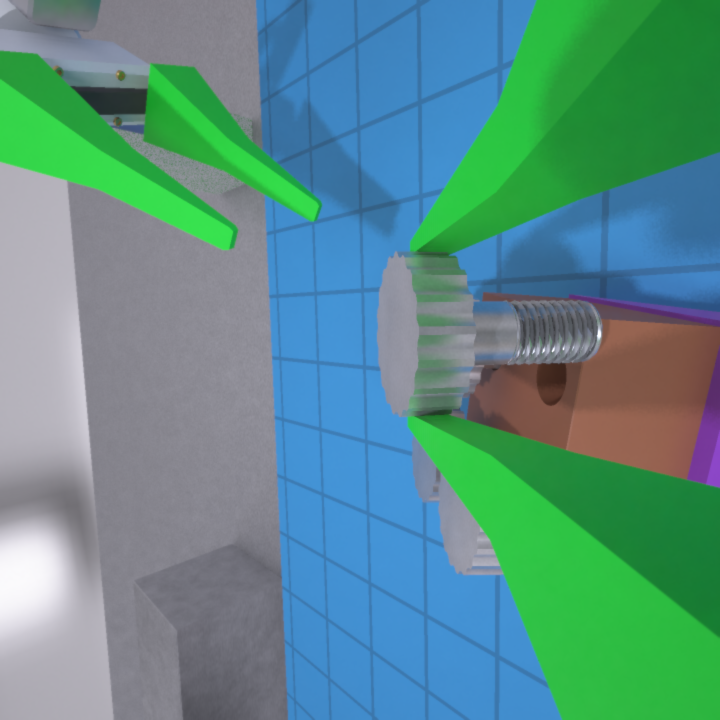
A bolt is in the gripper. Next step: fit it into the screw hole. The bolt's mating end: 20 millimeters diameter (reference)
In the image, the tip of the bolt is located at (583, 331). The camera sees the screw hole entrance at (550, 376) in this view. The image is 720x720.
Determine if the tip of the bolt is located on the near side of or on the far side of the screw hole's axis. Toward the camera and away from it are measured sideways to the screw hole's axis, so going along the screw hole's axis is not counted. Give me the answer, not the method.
Near side
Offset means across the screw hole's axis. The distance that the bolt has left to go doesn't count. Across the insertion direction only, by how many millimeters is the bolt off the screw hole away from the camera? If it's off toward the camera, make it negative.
-23 mm
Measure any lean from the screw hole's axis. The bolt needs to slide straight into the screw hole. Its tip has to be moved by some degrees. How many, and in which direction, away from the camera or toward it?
3 degrees, toward the camera.
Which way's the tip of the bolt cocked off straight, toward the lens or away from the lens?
Away
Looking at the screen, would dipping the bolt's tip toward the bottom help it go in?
Yes
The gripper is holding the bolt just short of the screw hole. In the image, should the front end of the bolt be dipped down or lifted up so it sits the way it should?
down
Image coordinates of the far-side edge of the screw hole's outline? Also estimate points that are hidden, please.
(536, 374)
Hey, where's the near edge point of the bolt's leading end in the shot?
(602, 330)
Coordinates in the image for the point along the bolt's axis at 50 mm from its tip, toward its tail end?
(434, 334)
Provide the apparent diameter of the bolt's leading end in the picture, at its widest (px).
57 px
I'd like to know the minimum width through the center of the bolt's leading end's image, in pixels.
36 px
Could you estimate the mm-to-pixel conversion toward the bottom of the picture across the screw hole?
2.7
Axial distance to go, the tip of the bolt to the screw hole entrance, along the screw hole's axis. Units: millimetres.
2 mm
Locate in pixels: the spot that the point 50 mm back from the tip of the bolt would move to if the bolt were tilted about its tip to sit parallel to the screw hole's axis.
(431, 321)
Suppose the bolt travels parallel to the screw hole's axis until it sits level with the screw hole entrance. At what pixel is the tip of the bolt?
(590, 331)
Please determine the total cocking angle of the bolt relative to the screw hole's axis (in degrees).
6°
